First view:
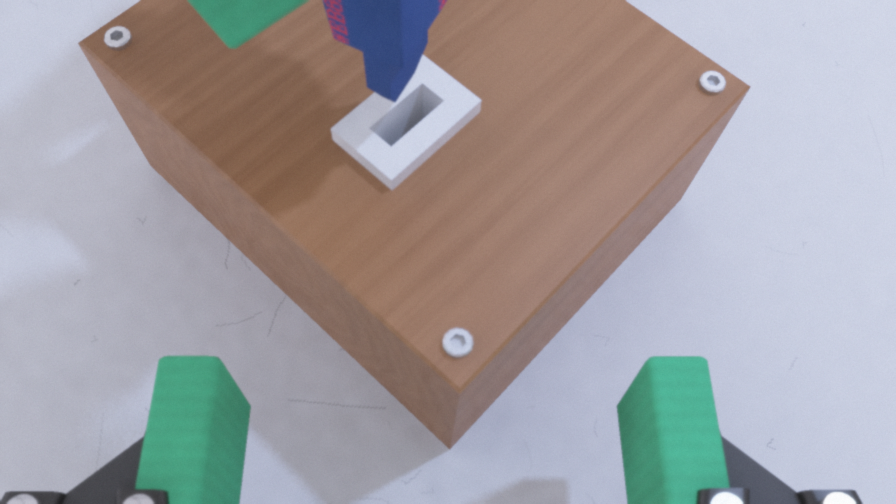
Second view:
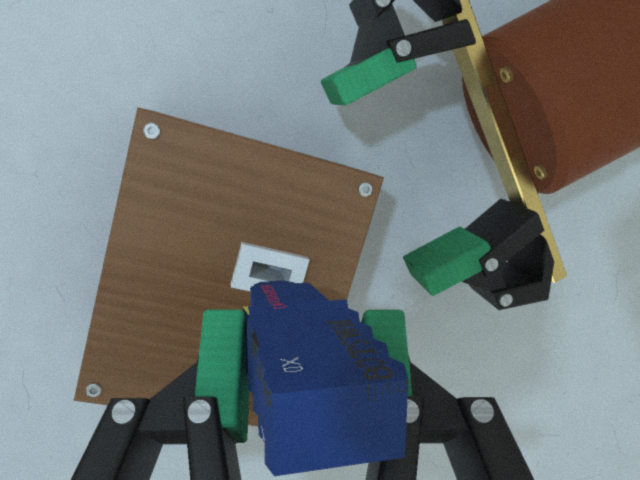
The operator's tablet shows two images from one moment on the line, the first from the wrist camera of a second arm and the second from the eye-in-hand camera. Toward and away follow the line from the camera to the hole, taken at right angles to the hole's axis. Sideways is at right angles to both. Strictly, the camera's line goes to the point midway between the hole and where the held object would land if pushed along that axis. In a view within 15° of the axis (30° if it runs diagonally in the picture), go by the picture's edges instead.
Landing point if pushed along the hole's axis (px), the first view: [399, 107]
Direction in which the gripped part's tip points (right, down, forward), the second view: [-0.22, -0.22, 0.95]
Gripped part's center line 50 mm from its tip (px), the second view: [304, 352]
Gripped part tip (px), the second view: [271, 284]
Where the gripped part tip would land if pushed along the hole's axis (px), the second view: [268, 278]
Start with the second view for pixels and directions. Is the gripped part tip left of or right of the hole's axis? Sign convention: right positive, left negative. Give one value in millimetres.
-1.3
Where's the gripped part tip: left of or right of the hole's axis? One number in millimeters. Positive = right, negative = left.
-1.3
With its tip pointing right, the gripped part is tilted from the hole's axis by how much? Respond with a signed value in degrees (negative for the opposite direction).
-1.3
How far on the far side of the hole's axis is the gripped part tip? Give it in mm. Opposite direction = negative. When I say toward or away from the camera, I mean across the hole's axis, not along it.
1.5
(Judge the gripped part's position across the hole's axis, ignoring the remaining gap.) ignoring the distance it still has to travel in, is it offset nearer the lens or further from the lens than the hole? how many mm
further from the lens, 1.5 mm
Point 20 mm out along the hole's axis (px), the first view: [405, 37]
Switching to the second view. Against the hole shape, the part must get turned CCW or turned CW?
CW
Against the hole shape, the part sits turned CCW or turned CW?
CCW
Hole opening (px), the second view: [270, 273]
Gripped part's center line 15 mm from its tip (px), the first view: [395, 25]
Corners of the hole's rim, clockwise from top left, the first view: [368, 128], [422, 82], [444, 100], [391, 146]
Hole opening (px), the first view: [407, 114]
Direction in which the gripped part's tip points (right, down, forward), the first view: [-0.02, 0.40, 0.92]
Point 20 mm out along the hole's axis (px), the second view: [279, 292]
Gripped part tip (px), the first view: [398, 85]
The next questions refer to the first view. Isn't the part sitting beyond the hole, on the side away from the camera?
Yes
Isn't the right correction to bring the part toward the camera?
Yes
